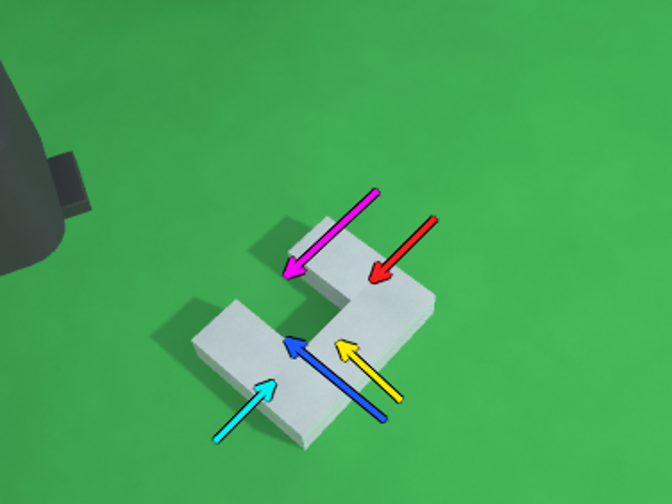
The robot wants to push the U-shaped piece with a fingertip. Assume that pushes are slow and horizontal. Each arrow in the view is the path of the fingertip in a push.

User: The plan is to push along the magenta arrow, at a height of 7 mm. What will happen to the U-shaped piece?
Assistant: It slides, and turns counterclockwise by about 25° (seen from above).
